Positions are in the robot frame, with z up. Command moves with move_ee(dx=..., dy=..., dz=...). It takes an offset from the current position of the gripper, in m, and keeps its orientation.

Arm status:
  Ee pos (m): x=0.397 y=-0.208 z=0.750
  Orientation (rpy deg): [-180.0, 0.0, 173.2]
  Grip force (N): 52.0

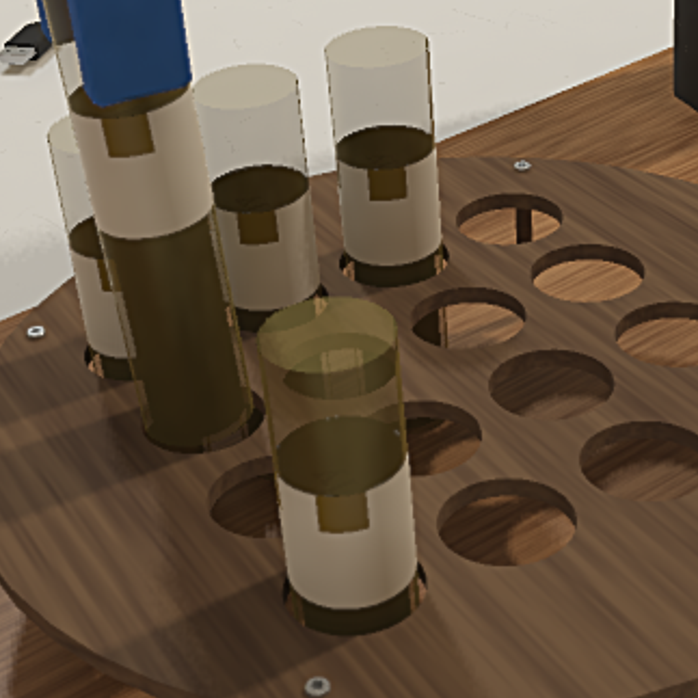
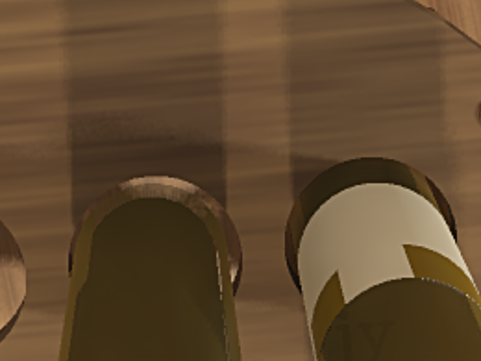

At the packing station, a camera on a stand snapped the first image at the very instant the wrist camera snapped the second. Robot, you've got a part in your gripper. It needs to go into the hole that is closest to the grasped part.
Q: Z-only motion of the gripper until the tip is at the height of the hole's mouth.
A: move_ee(dx=0.000, dy=0.000, dz=-0.001)
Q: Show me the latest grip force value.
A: 52.0 N
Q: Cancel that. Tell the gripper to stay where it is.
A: move_ee(dx=0.000, dy=0.000, dz=0.000)
